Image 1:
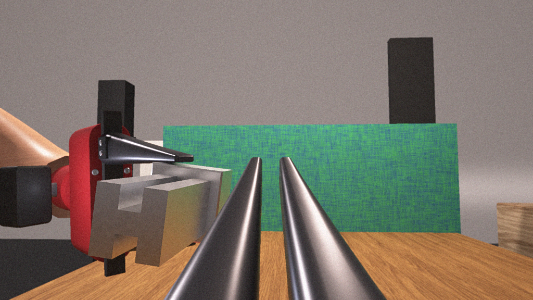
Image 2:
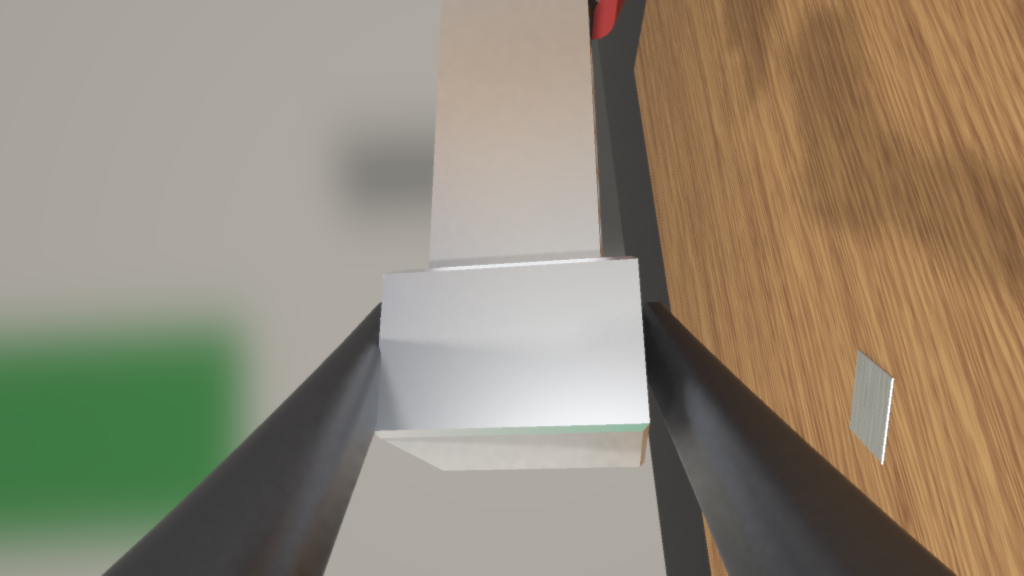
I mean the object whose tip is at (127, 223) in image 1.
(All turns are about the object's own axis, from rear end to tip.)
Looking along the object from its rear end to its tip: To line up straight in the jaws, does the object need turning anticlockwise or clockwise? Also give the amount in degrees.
9° clockwise

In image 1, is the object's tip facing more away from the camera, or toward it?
toward
